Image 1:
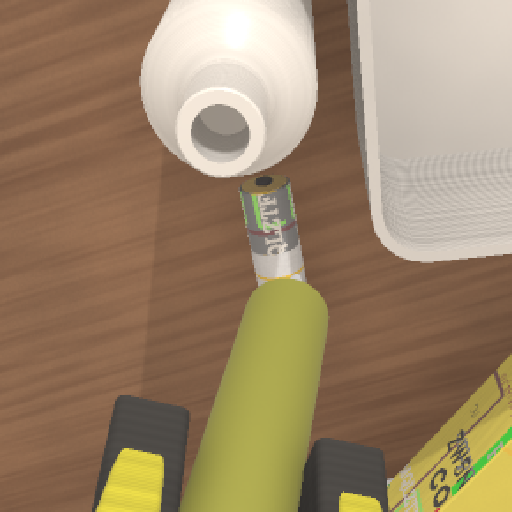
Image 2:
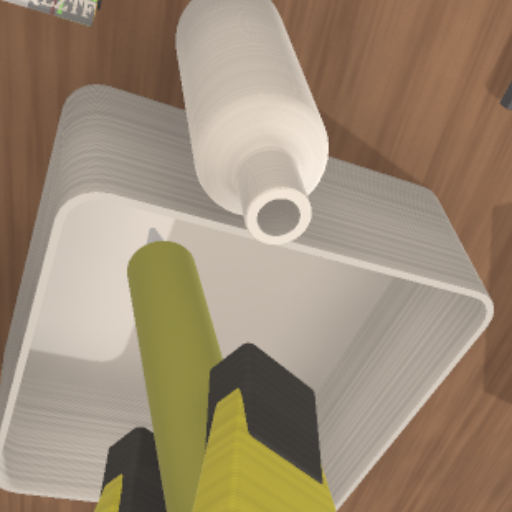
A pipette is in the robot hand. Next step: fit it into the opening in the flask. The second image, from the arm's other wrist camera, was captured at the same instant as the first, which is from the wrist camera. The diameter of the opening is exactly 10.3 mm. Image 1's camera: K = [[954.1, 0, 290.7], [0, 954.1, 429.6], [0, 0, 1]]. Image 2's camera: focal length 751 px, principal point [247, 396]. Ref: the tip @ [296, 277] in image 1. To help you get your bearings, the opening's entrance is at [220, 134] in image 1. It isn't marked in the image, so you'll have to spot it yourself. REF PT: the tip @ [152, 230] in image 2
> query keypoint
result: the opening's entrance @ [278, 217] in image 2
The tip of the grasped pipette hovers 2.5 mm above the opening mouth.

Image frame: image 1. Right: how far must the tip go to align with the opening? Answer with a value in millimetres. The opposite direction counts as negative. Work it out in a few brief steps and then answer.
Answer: Tip at [296, 277], opening at [220, 134]
Gap along the axis ≈ 2.5 mm
Pushed straight in, it lands at [296, 271]
Its miss has a component of 86.6 px right
Scale that way ≈ 5.51 px/mm
Offset = 86.6 / 5.51 = 15.7 mm
So: -15.7
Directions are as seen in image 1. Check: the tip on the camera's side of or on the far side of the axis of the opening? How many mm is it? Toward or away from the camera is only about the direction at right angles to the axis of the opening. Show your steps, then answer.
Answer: Image 1: tip at [296, 277], opening at [220, 134]
Image 2: tip at [152, 230], opening at [278, 217]
Let g be the gap along the axis, d the offset away from image 1's camera, and s the offset to the right in image 1
s ≈ 15.7 mm
In image 1 it looks 22.0 mm out along the axis: 0.32 g + 0.94 d - 0.14 s = 22.0
In image 2 it looks -5.2 mm out along the axis: 0.59 g - 0.61 d + 0.53 s = -5.2
Solving: g = 2.7 mm, d = 24.8 mm
So: 24.8 mm to the far side
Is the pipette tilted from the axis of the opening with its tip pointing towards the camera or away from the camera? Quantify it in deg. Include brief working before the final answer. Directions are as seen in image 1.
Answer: If it were straight, the pipette would be seen about 26° from end-on
It's seen about 25° from end-on
Its back end leans 26 - 25 = 1° towards the camera, so its tip points away from the camera
So: 1° away
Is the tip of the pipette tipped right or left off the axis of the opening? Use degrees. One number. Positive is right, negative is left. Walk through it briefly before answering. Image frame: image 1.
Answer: Tip at [296, 277]
50 mm back along its center line: [261, 421]
If it were straight, that would be at [296, 431]
The difference has a component of 36.3 px left
At about 6.92 px/mm, that's 36.3 / 6.92 = 5.2 mm
Its back end leans asin(5.2 / 50) = 6° that way, so its tip points right
So: 6
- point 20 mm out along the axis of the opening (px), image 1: [212, 175]
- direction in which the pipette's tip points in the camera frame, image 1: [0.11, -0.55, 0.83]
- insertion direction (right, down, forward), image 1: [0.00, -0.58, 0.82]
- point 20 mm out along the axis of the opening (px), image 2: [293, 271]
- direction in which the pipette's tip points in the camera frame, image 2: [-0.21, -0.67, 0.71]
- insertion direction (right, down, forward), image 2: [-0.13, -0.74, 0.66]
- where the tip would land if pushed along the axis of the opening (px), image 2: [152, 224]
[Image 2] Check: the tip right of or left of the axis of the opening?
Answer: left
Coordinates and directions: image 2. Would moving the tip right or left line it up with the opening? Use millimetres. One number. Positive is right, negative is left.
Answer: 29.0
